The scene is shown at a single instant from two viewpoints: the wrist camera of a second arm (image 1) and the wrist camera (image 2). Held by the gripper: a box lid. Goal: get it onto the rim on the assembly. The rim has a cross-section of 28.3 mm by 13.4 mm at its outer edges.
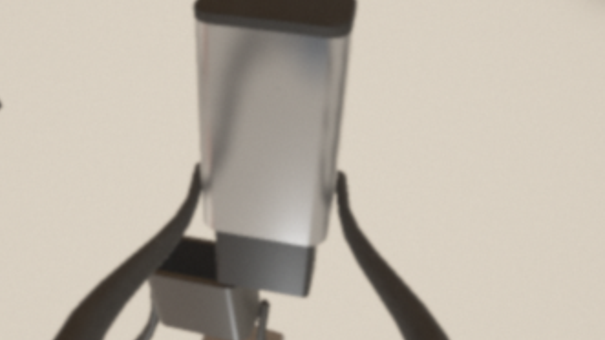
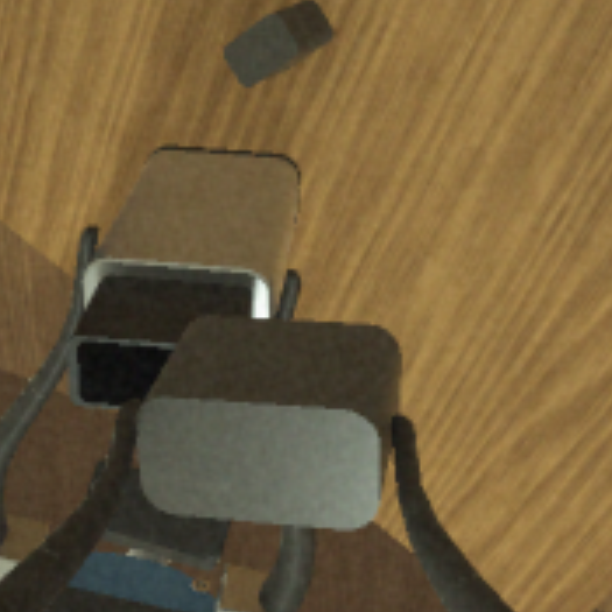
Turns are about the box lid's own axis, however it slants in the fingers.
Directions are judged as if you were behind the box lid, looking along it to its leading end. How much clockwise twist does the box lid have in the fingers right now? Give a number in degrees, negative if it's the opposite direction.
-5.2
